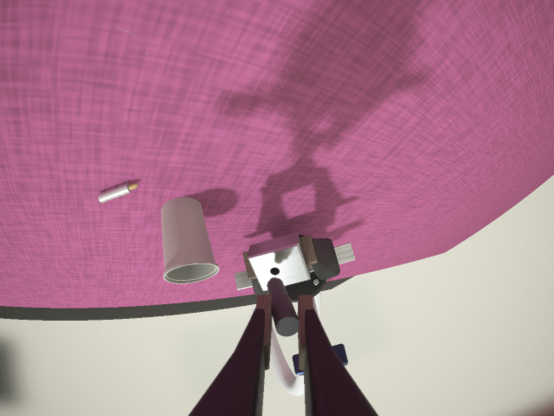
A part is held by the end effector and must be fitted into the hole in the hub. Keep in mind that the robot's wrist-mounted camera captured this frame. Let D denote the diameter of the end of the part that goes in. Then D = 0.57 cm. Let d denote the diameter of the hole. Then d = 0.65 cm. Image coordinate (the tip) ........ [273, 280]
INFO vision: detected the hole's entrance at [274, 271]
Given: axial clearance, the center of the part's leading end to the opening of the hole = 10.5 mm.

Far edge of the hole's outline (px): [274, 275]
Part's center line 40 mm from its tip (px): [285, 318]
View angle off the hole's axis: 34.6 degrees
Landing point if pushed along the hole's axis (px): [274, 271]
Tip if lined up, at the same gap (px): [274, 281]

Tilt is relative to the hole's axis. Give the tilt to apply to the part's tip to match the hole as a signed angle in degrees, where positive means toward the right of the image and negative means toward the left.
+9.6°

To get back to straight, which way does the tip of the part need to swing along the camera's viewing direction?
Toward the camera

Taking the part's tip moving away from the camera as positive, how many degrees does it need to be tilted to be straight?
-9.7°

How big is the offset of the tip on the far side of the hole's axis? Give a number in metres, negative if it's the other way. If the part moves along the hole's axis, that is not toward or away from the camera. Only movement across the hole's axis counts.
0.000

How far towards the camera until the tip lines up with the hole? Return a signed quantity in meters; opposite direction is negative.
0.000

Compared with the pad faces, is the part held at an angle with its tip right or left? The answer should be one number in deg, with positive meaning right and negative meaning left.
-10.2
